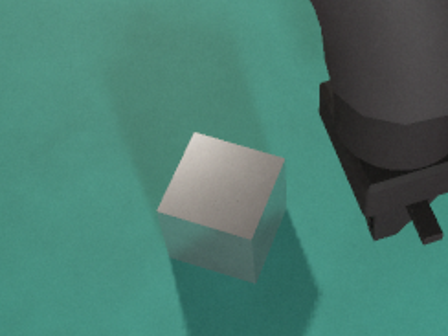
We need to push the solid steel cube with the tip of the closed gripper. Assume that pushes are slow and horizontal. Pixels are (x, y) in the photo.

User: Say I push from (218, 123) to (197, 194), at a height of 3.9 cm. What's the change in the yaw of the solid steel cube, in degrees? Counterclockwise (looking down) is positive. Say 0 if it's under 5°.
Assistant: 42
